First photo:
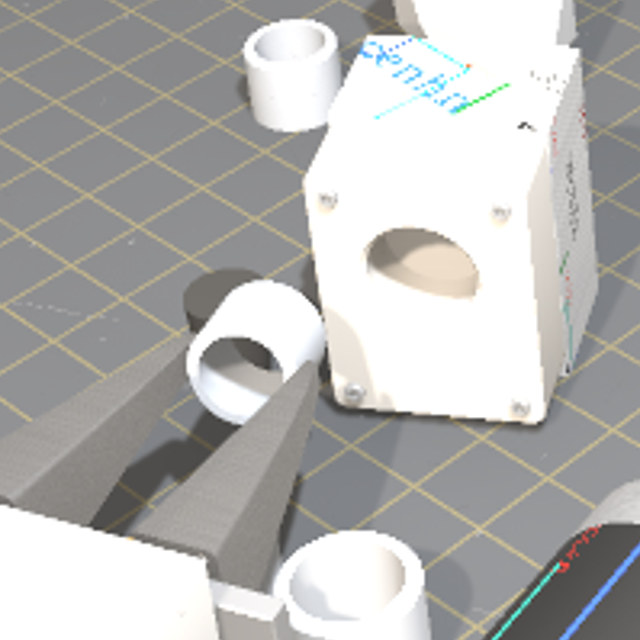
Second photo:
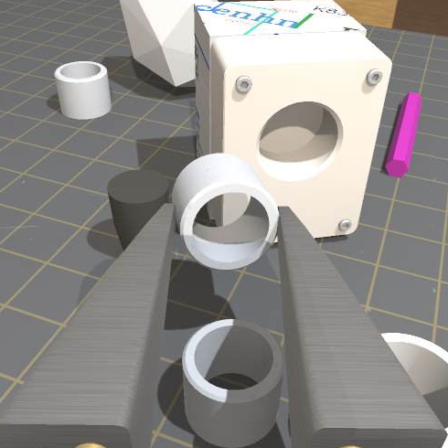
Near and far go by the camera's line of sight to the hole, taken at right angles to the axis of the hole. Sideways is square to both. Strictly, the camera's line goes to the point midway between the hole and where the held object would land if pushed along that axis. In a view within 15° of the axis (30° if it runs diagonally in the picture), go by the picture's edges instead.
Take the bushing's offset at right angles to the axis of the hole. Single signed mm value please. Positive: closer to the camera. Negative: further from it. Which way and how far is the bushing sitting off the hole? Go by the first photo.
-15.9
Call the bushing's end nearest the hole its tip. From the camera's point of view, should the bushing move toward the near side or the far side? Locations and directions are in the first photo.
Toward the near side.
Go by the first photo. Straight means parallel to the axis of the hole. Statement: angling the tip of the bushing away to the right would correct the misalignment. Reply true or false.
false
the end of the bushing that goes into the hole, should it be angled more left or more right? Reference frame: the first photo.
left
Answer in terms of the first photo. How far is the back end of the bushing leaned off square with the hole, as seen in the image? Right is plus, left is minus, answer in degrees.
-5°
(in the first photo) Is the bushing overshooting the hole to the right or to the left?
left
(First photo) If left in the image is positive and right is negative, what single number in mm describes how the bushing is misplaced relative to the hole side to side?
+24.9 mm
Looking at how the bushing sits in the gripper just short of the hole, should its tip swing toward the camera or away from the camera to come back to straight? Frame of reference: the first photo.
Its tip should swing 11° toward the camera.
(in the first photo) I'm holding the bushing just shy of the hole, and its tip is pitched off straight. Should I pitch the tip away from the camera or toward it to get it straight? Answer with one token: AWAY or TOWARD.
TOWARD
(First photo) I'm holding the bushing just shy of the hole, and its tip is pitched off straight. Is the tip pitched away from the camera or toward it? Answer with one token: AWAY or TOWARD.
AWAY
